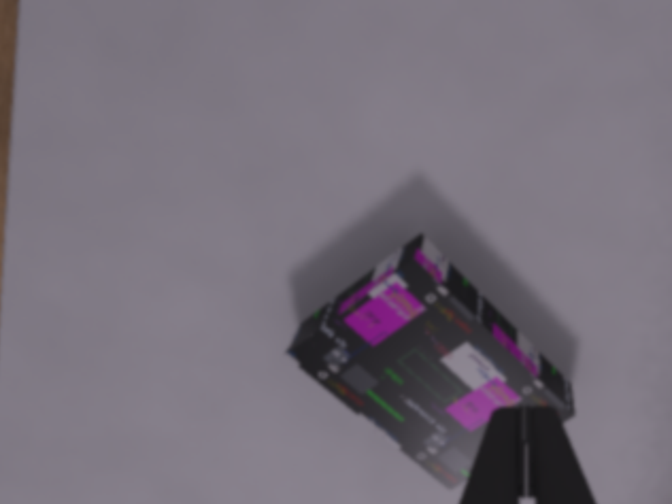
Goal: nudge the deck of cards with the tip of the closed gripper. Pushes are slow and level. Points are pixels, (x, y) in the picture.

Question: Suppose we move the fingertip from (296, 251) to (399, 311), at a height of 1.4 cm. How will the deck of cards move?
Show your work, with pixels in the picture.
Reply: In the picture, it goes mostly right.
The center of mass is at (436, 370). Projected to the push's height, it's at (435, 376).
The push's line passes above the center of mass.
Pushing right, above the center of mass, turns it clockwise.
Answer: It slides, and turns clockwise by about 10° (seen from above).
